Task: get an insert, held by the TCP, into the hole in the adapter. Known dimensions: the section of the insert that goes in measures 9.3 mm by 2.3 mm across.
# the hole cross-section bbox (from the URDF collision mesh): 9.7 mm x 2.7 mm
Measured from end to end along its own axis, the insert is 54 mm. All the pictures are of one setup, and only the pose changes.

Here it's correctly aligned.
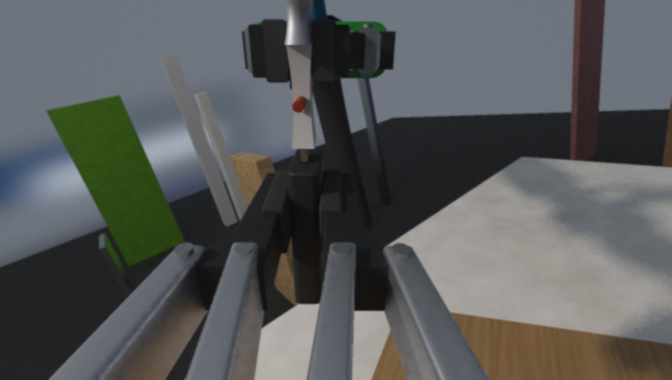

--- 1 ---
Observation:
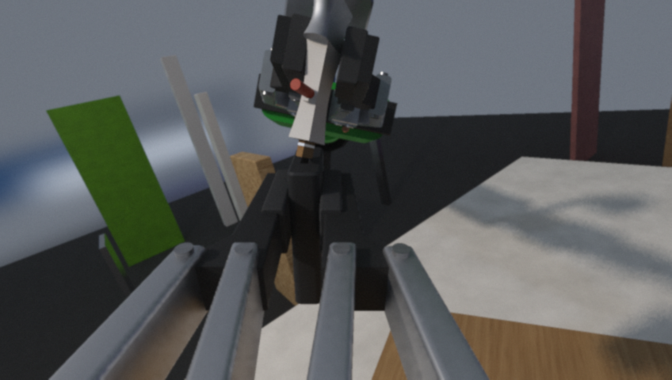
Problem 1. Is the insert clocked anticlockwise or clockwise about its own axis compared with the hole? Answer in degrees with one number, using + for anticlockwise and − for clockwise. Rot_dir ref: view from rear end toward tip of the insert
-20
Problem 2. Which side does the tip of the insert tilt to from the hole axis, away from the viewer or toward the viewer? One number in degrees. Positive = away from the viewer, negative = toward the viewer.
-17
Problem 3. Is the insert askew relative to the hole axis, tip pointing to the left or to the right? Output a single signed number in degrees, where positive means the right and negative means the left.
-13
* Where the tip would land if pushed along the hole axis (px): [304, 162]

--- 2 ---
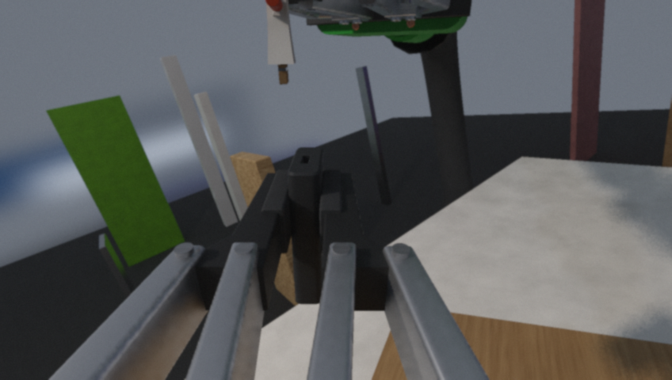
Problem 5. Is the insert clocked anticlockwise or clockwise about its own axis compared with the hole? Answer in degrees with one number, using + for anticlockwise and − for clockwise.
4
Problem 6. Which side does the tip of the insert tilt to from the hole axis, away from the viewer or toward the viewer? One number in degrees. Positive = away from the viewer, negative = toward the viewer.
0
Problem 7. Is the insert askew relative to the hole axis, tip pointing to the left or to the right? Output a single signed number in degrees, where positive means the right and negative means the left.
1
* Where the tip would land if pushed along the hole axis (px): [289, 163]

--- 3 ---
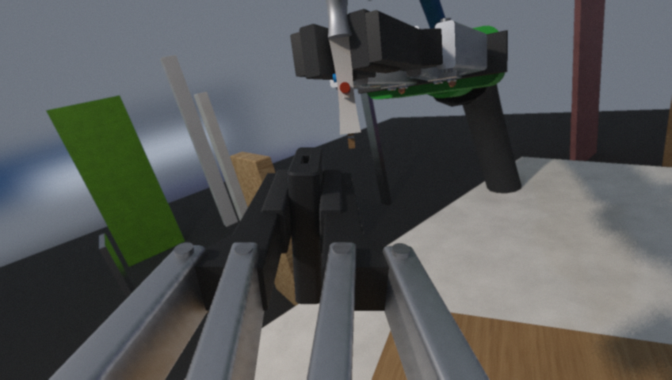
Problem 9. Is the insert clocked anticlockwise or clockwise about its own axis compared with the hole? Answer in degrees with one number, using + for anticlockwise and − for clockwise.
-3
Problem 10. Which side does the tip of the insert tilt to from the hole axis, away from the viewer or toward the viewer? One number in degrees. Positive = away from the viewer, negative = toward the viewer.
-10
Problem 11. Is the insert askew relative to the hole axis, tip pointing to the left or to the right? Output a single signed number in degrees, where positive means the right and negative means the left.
7
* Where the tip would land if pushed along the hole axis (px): [352, 152]

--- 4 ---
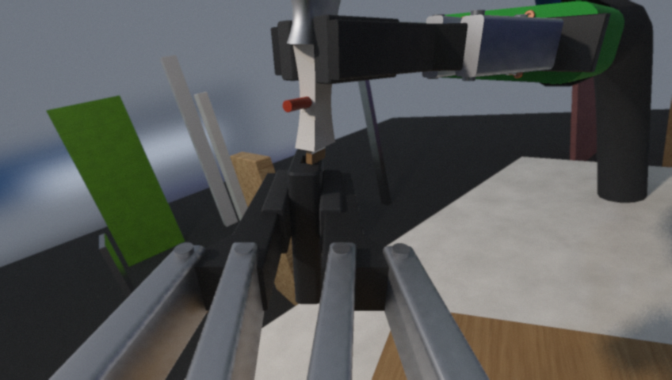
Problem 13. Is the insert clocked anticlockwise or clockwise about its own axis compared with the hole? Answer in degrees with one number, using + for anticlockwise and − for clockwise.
-28
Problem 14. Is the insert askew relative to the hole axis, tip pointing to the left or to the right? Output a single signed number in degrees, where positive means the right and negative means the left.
-2
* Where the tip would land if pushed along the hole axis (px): [315, 161]

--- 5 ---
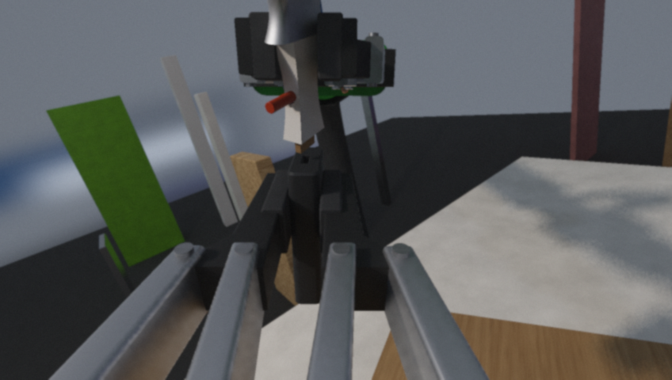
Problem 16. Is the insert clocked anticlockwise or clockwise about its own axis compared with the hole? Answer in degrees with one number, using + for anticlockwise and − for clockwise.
-30
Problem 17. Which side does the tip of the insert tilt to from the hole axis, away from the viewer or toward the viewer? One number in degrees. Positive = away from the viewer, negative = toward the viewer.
13
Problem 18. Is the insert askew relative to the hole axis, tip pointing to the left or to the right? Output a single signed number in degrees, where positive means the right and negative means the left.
2
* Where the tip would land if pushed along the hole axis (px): [305, 157]

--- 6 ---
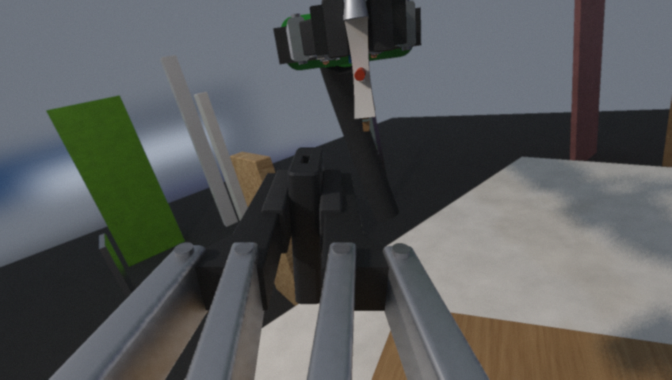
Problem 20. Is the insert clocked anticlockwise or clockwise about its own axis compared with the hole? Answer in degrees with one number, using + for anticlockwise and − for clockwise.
-7
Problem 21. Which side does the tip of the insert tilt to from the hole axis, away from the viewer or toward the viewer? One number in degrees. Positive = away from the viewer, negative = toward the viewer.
0
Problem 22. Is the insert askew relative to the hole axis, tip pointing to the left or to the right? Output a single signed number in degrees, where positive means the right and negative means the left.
7
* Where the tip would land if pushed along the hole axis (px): [365, 149]
